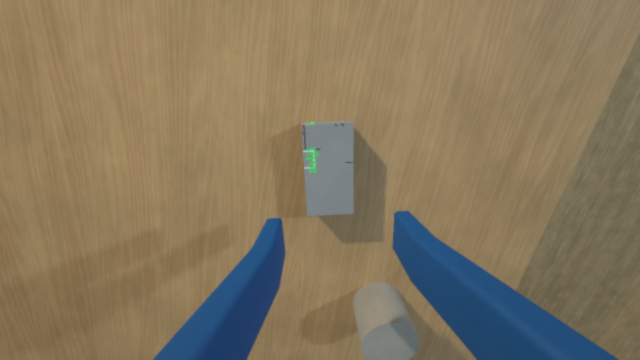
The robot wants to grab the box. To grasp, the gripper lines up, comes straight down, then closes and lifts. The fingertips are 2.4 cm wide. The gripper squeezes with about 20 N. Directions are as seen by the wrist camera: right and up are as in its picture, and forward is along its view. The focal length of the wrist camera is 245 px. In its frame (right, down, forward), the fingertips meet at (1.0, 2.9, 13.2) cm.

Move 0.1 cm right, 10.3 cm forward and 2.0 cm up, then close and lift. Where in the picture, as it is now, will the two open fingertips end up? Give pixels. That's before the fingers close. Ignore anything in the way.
(301, 191) and (362, 188)

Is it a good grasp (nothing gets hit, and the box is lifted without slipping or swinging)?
Yes.
